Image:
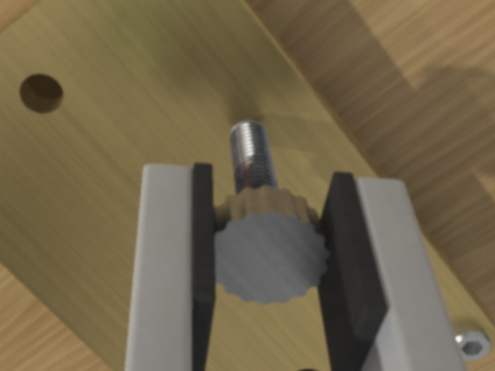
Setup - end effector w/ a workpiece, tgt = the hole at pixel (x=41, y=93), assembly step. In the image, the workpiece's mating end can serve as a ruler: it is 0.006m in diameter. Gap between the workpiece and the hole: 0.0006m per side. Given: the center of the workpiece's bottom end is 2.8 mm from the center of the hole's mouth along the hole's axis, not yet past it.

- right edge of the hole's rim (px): [63, 96]
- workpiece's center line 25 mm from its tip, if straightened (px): [267, 242]
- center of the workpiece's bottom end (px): [248, 135]
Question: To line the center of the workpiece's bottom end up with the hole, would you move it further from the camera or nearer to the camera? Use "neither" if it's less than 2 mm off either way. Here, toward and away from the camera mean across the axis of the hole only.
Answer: neither
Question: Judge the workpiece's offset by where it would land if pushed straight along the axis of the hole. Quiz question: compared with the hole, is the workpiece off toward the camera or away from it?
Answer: Away from it
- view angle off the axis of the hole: 30°
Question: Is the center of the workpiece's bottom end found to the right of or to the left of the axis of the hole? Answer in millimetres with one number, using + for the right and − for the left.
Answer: 34
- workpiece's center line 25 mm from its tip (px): [266, 249]
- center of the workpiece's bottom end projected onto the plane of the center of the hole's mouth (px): [246, 126]
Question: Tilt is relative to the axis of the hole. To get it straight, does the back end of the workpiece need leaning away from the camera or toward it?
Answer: Toward the camera
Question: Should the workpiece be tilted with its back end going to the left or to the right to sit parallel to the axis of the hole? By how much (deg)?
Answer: 0°
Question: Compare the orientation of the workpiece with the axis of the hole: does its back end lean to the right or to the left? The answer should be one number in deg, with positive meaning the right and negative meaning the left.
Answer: 0
